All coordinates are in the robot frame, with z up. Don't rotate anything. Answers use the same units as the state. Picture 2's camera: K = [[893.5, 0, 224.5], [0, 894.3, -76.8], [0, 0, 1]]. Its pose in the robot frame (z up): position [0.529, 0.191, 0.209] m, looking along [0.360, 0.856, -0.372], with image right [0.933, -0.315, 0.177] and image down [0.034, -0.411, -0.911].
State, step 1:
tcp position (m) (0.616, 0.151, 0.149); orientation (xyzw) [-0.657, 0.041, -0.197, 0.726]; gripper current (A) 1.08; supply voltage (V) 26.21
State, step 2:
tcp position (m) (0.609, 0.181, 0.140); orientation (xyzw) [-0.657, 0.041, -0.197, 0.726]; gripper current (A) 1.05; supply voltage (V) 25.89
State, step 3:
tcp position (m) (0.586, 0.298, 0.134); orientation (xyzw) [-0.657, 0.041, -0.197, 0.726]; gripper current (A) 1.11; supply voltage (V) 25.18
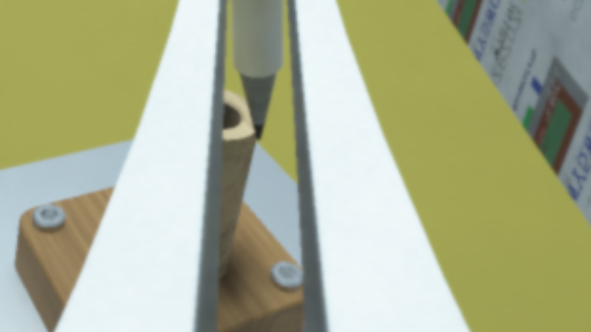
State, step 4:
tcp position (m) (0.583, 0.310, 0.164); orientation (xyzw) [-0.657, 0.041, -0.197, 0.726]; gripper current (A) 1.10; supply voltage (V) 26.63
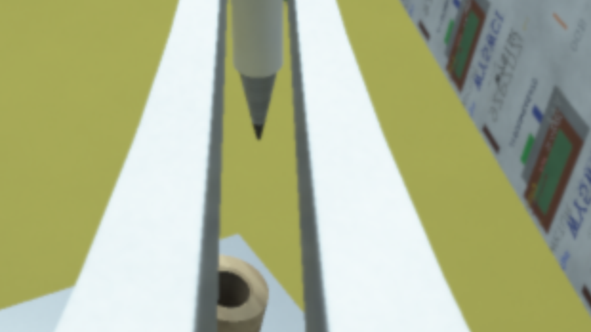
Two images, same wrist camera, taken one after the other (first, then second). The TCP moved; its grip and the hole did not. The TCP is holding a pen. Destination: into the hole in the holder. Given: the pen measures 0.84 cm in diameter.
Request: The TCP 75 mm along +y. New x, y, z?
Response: (0.583, 0.385, 0.164)
